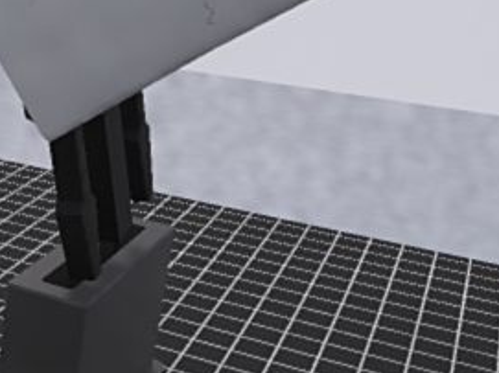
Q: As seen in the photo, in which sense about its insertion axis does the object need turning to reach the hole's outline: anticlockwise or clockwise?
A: clockwise
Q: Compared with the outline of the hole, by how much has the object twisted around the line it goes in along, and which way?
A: Anticlockwise, 1.8°.
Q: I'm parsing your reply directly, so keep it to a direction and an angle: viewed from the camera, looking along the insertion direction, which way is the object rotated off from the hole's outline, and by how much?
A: counterclockwise 1.8°
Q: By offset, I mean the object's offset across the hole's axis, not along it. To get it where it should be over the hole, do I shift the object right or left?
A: left
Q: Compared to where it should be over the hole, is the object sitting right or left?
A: right
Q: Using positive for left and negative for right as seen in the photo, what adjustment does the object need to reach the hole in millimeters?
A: +2 mm
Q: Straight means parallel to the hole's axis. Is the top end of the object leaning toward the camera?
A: Yes
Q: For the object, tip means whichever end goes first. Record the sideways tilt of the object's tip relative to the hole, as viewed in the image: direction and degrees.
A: Right, 12.8°
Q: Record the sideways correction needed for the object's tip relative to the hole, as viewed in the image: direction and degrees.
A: Left, 12.8°
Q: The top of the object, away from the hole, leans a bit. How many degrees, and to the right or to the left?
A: 12.8° to the left
